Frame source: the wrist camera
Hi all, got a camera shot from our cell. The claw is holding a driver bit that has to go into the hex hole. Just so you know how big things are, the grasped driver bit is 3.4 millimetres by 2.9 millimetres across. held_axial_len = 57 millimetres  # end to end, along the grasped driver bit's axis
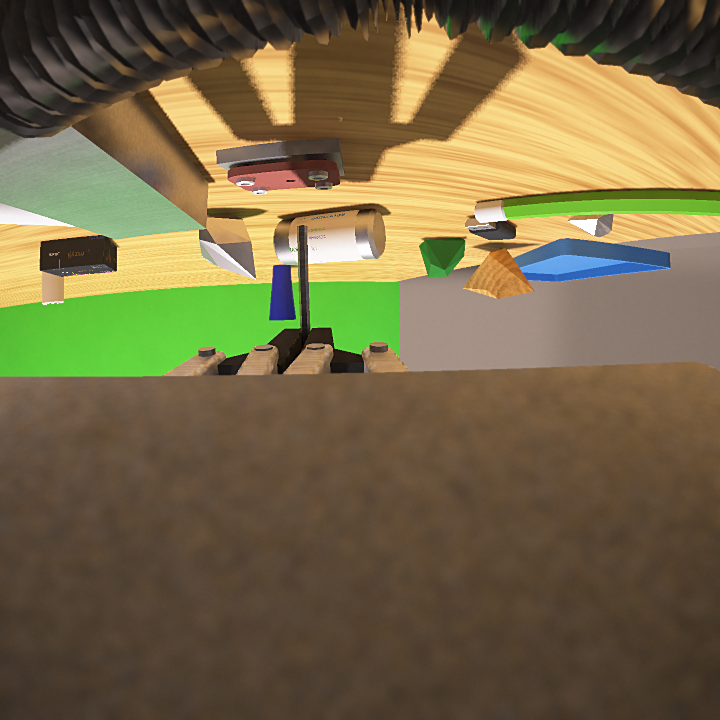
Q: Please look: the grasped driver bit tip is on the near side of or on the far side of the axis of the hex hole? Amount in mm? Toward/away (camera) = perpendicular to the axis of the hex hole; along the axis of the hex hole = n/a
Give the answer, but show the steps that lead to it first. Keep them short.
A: Tip at (302, 225), hex hole at (290, 180)
Gap along the axis ≈ 14.9 mm
Pushed straight in, it lands at (301, 181)
Its miss has a component of 0.6 px to the far side
Scale that way ≈ 0.64 px/mm
Offset = 0.6 / 0.64 = 0.9 mm
=> far side, 0.9 mm
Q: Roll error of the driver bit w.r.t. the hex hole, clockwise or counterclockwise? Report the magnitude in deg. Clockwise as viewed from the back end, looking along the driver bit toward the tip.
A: Hard to tell from this view: probably between 15 degrees clockwise and 29 degrees counterclockwise. A closer look or another angle would help.
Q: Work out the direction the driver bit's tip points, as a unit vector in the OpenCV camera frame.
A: [-0.01, -0.96, -0.28]
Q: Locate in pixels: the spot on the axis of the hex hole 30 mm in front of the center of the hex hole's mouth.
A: (292, 272)
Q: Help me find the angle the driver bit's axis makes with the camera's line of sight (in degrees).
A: 85 degrees
